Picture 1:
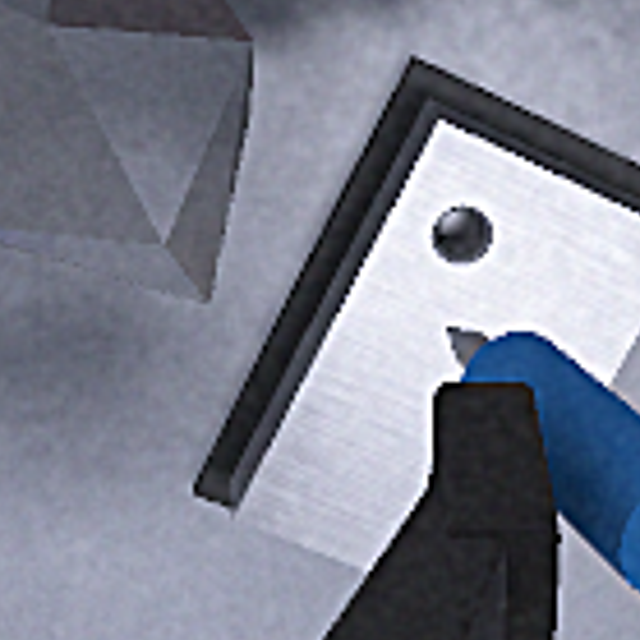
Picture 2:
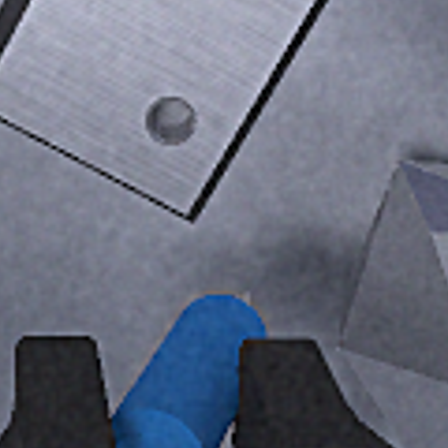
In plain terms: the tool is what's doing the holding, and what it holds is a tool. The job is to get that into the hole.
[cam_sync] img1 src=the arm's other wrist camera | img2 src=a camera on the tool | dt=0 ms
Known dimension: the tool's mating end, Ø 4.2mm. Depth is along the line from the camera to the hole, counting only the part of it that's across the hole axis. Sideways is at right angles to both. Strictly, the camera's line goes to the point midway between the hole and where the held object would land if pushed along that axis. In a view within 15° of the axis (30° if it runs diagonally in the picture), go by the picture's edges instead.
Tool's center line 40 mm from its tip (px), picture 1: [615, 478]
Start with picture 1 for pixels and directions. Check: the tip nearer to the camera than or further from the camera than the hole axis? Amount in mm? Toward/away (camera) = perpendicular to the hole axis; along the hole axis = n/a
Nearer, 12.2 mm
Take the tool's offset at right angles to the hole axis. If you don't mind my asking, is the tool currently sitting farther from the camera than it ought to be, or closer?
closer
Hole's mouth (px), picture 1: [462, 235]
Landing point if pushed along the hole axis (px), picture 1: [388, 178]
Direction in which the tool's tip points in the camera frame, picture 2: [0.34, -0.40, 0.85]
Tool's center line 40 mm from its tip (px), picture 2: [178, 412]
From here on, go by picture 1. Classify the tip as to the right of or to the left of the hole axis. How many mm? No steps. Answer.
Left, 6.1 mm
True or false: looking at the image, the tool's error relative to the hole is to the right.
False
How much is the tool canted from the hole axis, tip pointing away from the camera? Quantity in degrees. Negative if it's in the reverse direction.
-6
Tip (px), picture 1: [449, 329]
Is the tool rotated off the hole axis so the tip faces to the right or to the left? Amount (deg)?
Left, 13°
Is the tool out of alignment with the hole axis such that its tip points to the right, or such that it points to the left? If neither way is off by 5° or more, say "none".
Left
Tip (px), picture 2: [247, 294]
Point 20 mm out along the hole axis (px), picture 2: [172, 153]
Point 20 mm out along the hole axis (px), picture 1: [485, 284]
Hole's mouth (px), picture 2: [171, 121]
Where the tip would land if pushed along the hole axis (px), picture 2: [229, 173]
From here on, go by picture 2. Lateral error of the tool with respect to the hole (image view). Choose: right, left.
Right
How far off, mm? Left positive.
-9.1 mm
